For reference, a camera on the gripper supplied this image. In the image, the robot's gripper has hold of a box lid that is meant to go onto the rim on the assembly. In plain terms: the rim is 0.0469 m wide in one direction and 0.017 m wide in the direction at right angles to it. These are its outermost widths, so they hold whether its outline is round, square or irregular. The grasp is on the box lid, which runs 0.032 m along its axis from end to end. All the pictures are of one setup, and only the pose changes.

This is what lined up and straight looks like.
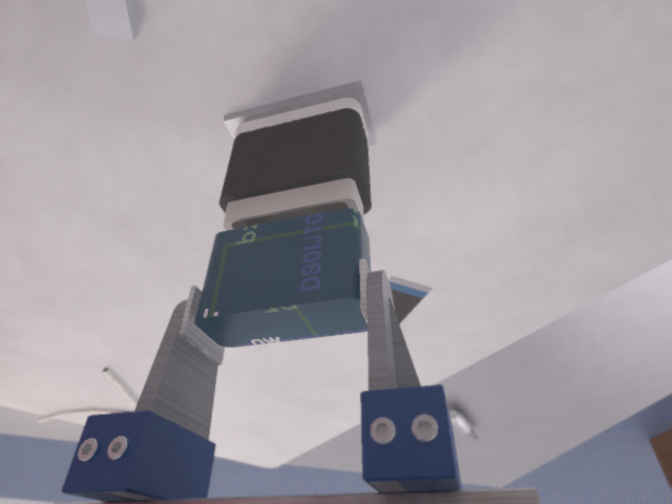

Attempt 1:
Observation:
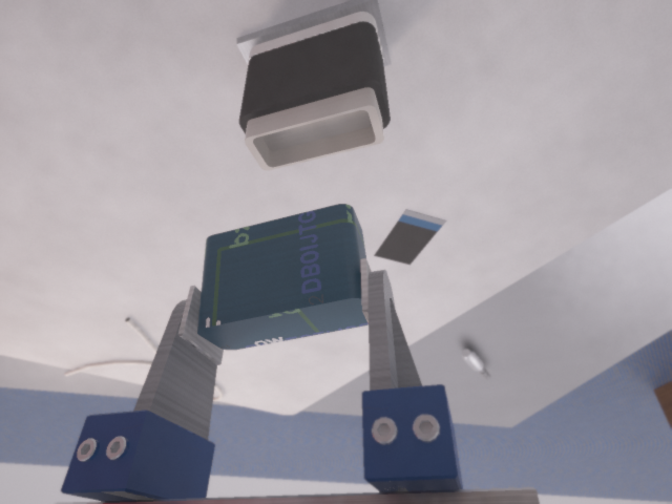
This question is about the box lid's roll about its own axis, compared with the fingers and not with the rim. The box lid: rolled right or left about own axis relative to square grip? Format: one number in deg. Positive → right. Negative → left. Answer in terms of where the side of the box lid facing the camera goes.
0
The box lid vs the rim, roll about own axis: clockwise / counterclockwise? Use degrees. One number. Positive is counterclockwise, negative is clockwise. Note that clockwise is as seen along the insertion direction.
-2
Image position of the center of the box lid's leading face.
[285, 236]
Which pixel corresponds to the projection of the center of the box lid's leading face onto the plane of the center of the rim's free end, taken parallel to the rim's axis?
[289, 167]
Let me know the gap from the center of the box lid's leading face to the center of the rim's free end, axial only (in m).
0.0313 m

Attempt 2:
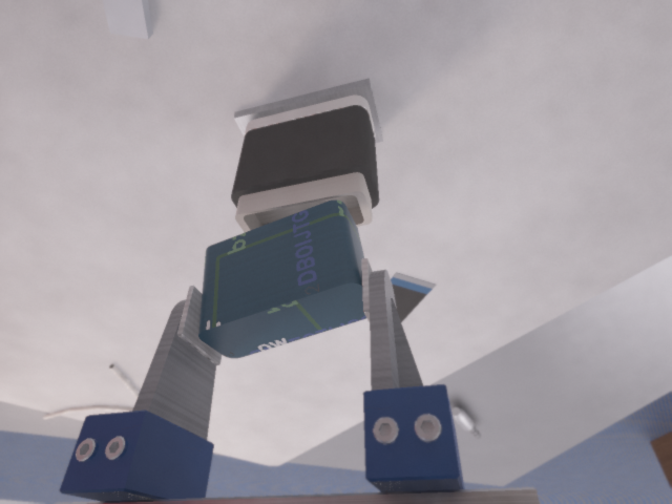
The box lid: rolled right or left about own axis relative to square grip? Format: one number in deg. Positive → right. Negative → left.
-5
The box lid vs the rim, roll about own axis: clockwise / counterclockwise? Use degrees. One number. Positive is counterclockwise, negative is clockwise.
5
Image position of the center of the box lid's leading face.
[282, 241]
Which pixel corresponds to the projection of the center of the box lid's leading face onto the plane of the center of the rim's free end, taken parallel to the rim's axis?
[284, 218]
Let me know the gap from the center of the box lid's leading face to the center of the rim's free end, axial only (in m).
0.0104 m

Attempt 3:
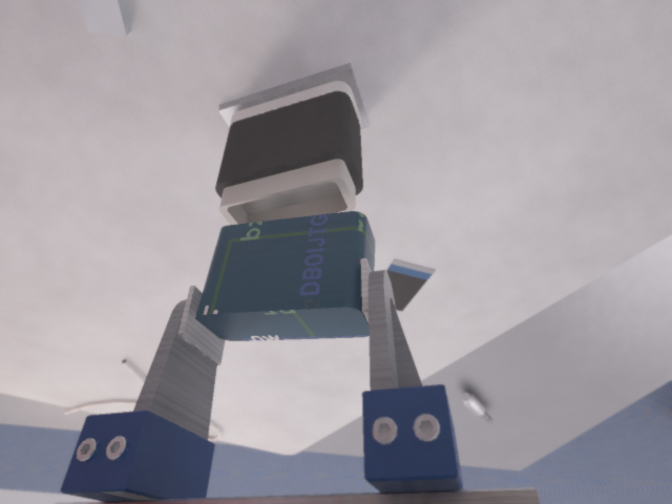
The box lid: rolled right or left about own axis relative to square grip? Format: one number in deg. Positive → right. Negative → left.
0
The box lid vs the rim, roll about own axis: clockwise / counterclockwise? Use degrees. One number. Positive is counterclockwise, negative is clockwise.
-3
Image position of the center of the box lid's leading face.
[297, 236]
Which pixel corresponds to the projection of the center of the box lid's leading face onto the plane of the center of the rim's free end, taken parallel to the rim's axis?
[299, 206]
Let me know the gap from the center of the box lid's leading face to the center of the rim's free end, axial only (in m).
0.0133 m

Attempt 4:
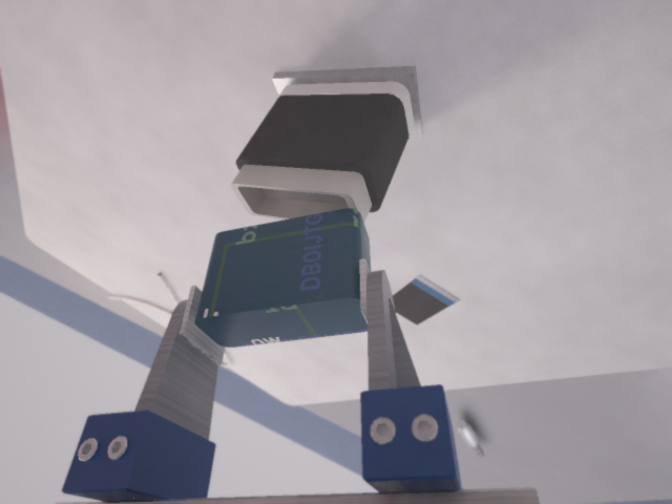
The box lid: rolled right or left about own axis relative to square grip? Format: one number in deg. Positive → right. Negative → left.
0
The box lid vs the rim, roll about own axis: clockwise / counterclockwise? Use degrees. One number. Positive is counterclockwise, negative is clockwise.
0
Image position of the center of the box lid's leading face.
[292, 239]
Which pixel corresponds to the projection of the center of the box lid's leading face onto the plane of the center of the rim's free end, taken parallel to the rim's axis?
[303, 218]
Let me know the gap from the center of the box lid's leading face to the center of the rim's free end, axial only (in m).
0.0092 m

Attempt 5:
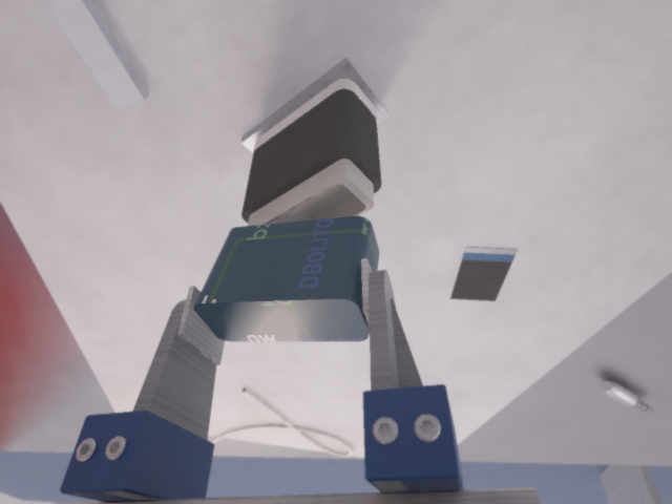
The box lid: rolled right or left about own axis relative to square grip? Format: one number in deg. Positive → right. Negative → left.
0
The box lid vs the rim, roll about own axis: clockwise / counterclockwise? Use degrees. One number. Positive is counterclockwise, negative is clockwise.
-23
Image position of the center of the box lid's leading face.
[303, 243]
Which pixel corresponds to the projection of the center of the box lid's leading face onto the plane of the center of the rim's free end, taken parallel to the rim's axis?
[304, 225]
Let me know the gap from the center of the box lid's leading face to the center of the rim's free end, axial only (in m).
0.0077 m

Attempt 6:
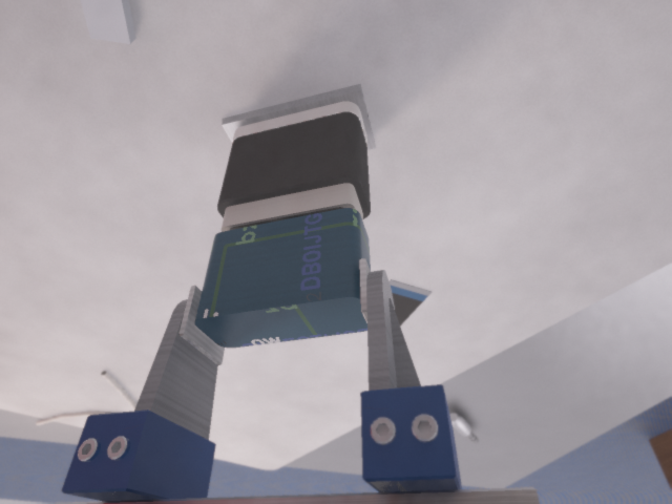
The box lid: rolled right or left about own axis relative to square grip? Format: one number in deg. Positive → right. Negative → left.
0
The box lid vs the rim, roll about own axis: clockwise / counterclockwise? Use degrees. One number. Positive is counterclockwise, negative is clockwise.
0
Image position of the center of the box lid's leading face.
[291, 239]
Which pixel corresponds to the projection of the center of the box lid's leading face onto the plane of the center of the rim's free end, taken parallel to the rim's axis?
[292, 231]
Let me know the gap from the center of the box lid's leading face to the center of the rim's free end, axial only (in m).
0.0034 m

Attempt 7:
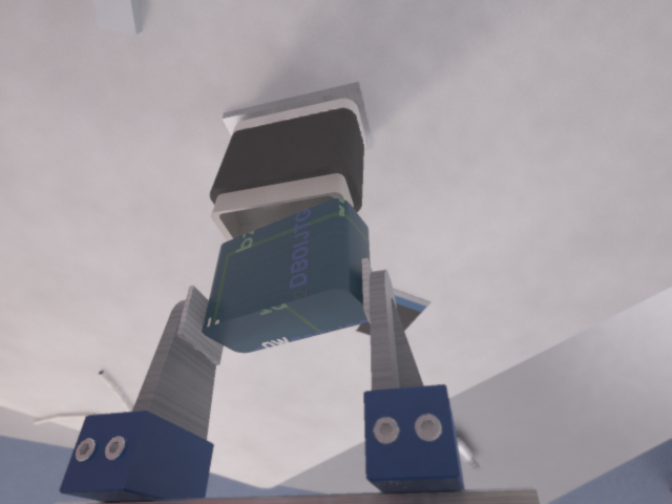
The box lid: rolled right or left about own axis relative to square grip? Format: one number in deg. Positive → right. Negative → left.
-14
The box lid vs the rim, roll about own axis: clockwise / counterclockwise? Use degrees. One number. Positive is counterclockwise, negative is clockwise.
14
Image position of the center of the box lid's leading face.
[292, 239]
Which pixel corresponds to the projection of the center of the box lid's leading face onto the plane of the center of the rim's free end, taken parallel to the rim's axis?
[294, 227]
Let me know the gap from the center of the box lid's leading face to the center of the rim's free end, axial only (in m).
0.0056 m
